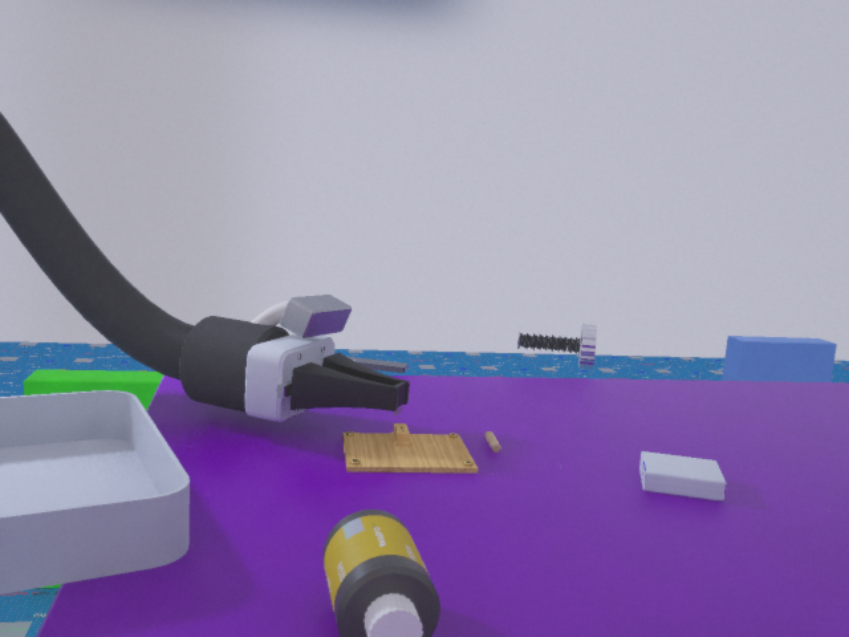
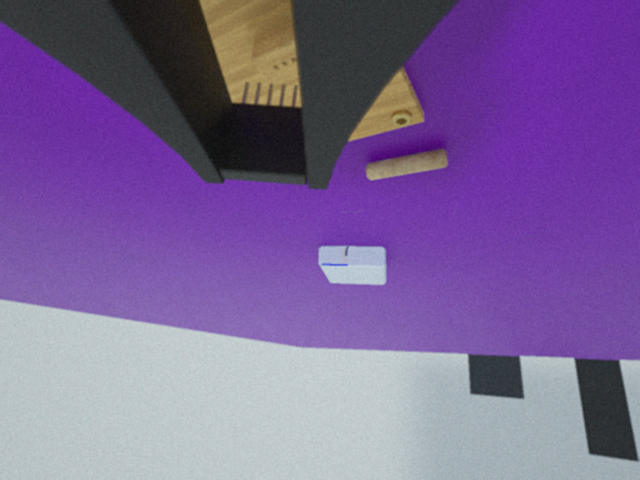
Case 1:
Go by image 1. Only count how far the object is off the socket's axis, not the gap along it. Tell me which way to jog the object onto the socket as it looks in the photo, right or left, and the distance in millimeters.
Right, 4 millimeters
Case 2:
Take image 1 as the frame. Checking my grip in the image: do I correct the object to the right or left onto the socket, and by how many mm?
Right, 4 mm
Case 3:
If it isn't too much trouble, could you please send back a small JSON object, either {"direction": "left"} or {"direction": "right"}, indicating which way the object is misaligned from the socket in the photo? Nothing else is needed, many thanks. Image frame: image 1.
{"direction": "left"}
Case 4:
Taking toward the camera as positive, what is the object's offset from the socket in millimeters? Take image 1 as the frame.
2 mm
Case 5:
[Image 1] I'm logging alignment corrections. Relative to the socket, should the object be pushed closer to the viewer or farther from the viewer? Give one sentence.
It should be pushed farther from the viewer.
